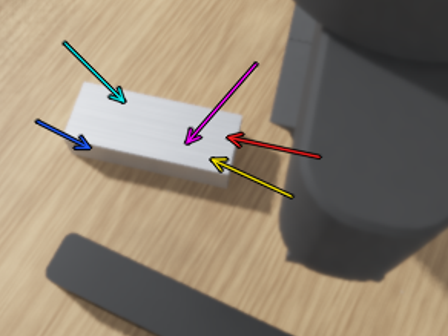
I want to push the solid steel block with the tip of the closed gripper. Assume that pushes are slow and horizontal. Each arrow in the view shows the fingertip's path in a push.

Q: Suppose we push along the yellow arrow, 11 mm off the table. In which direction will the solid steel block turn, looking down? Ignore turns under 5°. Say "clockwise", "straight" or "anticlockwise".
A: straight

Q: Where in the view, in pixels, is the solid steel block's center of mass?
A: [155, 135]

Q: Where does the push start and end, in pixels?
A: From [291, 196] to [212, 159]
